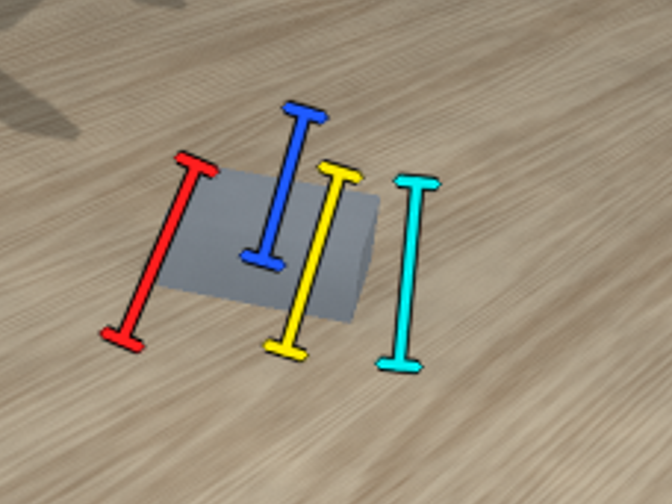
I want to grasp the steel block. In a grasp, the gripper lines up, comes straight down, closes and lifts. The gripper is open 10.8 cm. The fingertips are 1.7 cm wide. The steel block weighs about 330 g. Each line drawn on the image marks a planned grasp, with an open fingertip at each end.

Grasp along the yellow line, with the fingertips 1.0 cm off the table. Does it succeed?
Yes
